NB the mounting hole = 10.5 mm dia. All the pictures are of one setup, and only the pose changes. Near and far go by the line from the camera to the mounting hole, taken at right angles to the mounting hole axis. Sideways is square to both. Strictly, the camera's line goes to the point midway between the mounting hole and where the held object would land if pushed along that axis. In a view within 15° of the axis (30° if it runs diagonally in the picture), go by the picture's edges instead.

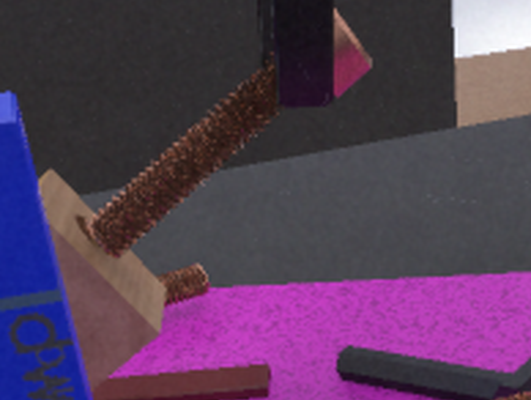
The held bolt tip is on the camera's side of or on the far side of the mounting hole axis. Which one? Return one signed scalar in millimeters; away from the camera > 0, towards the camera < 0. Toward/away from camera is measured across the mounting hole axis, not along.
-5
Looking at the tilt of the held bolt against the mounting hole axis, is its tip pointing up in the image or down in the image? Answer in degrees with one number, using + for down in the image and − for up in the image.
0
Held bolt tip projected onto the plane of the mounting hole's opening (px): [95, 246]

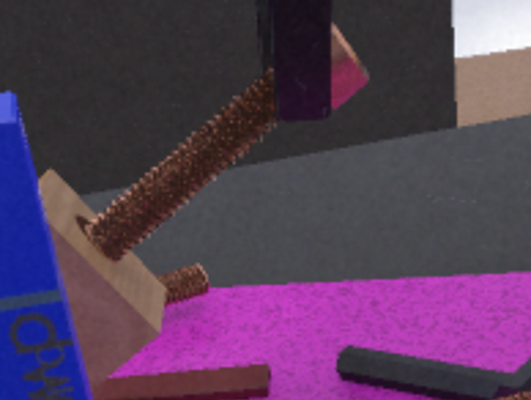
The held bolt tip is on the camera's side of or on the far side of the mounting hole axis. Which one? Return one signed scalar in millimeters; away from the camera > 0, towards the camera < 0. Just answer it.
-2
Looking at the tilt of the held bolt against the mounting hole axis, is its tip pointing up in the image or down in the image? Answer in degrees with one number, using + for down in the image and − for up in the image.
-1
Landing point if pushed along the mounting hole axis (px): [100, 245]

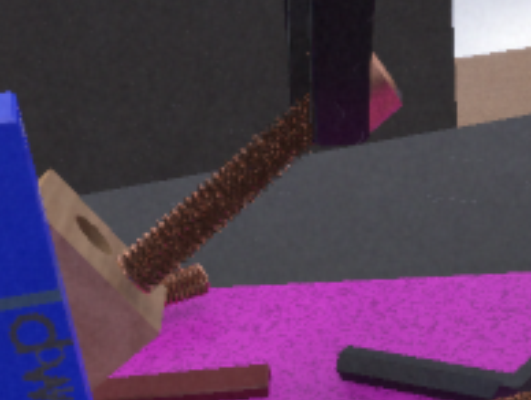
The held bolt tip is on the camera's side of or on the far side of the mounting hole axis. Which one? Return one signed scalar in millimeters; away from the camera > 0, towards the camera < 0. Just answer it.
-9
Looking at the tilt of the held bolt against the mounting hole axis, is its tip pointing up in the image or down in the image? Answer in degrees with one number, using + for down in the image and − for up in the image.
0
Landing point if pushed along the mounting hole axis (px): [123, 285]

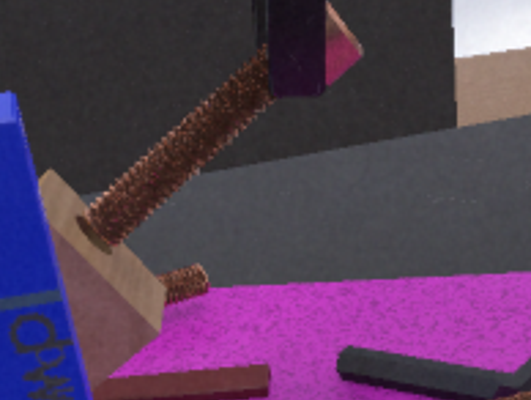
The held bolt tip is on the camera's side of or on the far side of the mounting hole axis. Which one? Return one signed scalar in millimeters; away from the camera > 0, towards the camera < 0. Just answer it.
0
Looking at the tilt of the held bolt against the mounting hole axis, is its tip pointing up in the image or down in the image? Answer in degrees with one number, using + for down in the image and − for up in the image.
1
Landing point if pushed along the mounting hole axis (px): [93, 235]

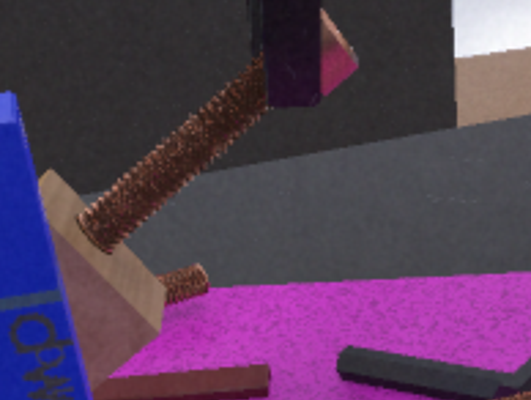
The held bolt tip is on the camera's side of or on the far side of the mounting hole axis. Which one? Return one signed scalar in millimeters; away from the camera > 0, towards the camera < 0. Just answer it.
0
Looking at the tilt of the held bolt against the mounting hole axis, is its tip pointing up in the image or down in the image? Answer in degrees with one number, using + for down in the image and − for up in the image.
0
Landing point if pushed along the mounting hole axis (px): [93, 235]

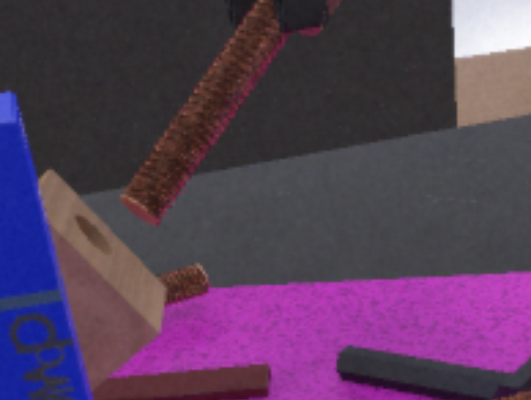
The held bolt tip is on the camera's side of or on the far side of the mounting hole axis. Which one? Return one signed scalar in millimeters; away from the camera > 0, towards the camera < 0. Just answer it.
1
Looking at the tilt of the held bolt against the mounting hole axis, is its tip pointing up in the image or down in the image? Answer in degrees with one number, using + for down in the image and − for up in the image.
12
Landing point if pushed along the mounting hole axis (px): [103, 243]

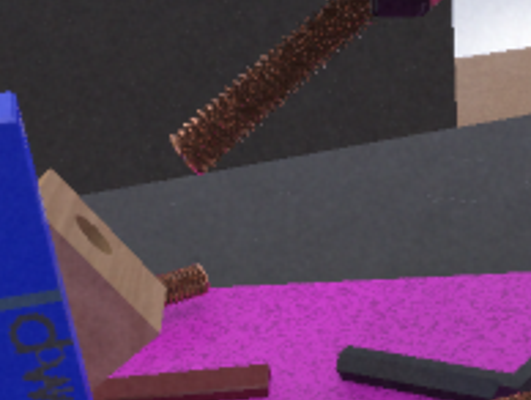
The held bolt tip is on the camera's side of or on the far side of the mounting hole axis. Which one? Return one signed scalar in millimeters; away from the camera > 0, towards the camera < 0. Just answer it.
-1
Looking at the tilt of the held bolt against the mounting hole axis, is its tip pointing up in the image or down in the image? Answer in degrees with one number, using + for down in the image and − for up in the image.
0
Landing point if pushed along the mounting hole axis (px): [94, 238]

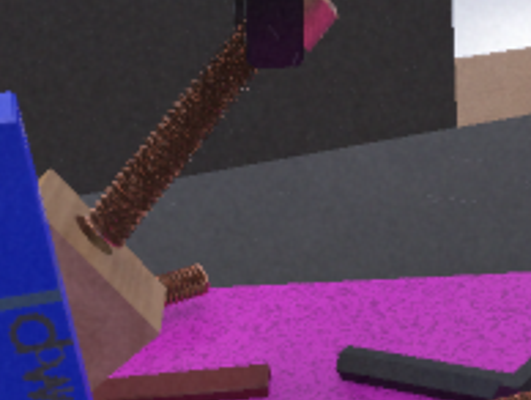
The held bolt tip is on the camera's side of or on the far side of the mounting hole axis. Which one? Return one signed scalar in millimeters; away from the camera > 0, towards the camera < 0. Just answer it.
-1
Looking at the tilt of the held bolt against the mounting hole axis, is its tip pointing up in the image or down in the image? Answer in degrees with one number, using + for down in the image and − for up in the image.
9
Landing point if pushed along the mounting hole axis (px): [95, 239]
